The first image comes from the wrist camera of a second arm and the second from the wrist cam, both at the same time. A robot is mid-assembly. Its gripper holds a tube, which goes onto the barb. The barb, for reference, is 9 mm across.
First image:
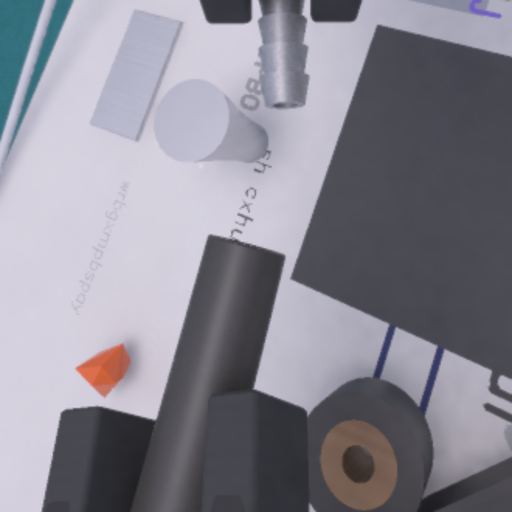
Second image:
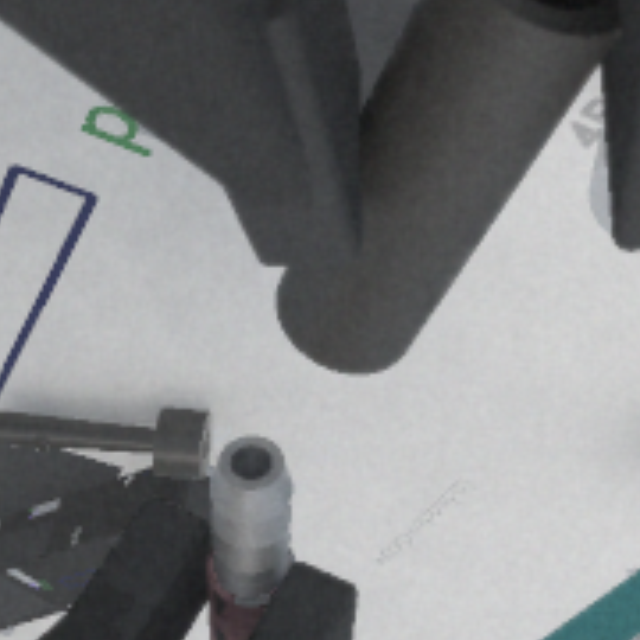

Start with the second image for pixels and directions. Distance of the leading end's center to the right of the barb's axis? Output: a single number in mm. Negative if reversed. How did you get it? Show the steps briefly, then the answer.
Leading end at (345, 312), barb at (251, 462)
Gap along the axis ≈ 23.2 mm
Pushed straight on, it lands at (334, 451)
Its miss has a component of 83.0 px right
Scale that way ≈ 9.39 px/mm
Offset = 83.0 / 9.39 = 8.8 mm
So: 8.8
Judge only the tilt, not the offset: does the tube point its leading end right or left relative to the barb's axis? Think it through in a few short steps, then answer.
Leading end at (345, 312)
30 mm back along its center line: (457, 118)
If it were straight, that would be at (364, 68)
The difference has a component of 92.9 px right
At about 12.59 px/mm, that's 92.9 / 12.59 = 7.4 mm
Its tail end leans asin(7.4 / 30) = 14° that way, so its leading end points left
So: Left
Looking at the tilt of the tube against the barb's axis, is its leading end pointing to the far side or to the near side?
Far side
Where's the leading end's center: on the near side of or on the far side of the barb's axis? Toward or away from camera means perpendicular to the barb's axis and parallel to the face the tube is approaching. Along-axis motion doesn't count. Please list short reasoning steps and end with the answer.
The second image: leading end at (345, 312), barb at (251, 462)
The first image: leading end at (247, 244), barb at (285, 105)
Let g be the gap along the axis, d the offset away from the second image's camera, and s the offset to the right in the second image
s ≈ 8.8 mm
In the second image it looks 14.1 mm out along the axis: 0.57 g + 0.82 d - 0.04 s = 14.1
In the first image it looks 23.8 mm out along the axis: 0.98 g + 0.17 d + 0.08 s = 23.8
Solving: g = 23.3 mm, d = 1.4 mm
So: Far side
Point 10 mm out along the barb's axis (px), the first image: (286, 163)
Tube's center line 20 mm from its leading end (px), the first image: (215, 367)
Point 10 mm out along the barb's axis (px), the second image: (251, 406)
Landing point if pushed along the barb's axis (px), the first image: (245, 112)
